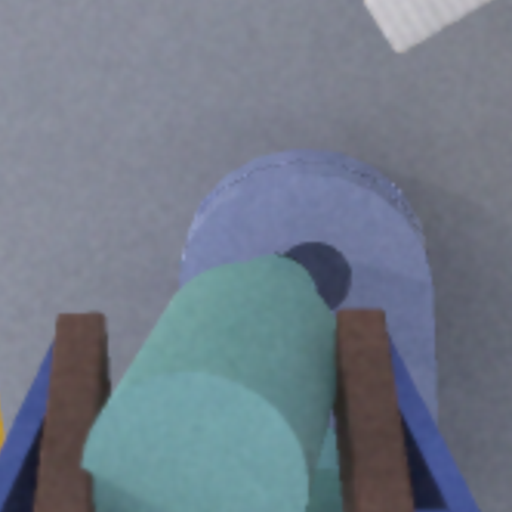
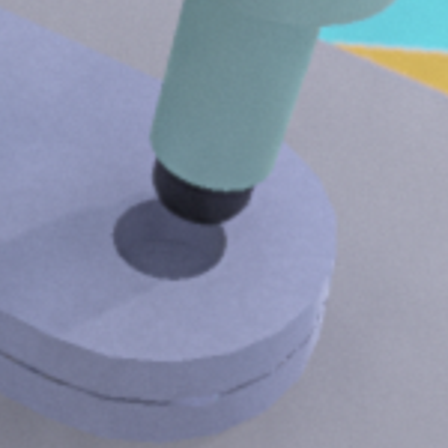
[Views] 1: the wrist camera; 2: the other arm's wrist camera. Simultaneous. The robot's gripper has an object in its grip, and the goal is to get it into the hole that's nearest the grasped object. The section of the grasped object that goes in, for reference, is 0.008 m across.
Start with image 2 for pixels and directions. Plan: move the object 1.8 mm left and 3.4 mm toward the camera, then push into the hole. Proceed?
No. Swing the object's back end 7.1° left and 2.8° toward the camera, pivoting on its tip. Then make that move, and push it straight in.

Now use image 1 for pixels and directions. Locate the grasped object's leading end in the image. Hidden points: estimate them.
(279, 285)

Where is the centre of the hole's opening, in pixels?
(313, 278)

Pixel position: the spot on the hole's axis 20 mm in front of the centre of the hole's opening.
(312, 348)

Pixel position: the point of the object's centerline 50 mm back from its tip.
(206, 451)

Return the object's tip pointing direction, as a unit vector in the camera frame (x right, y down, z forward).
[0.14, -0.36, 0.92]

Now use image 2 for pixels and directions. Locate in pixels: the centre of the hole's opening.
(169, 238)

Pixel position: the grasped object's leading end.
(198, 194)

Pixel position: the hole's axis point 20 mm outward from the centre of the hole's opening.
(192, 38)

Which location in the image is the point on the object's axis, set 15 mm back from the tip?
(243, 45)

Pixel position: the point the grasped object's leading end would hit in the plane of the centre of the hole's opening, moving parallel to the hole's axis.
(196, 210)

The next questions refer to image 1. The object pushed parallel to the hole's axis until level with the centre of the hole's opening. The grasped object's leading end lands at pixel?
(279, 279)

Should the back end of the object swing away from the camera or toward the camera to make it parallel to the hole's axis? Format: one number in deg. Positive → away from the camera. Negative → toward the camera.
+4.6
